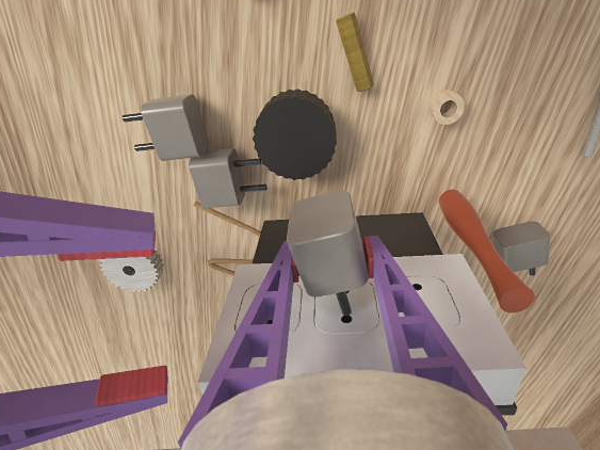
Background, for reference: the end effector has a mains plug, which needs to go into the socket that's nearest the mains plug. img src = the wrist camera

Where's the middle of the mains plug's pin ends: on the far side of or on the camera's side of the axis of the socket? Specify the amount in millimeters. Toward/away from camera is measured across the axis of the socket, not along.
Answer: Far side, 0.2 mm

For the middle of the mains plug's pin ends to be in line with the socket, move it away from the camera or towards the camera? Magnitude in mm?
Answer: Towards, 0.2 mm

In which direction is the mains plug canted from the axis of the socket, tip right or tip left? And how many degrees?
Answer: Right, 11.3°
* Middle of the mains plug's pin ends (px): [345, 298]
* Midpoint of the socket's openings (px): [345, 304]
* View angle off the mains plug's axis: 48.6°
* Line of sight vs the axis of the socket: 46.9°
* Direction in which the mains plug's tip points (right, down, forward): [0.25, 0.82, 0.52]
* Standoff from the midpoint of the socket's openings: 3.5 mm
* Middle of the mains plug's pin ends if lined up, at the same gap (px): [345, 298]
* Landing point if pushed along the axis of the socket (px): [345, 303]
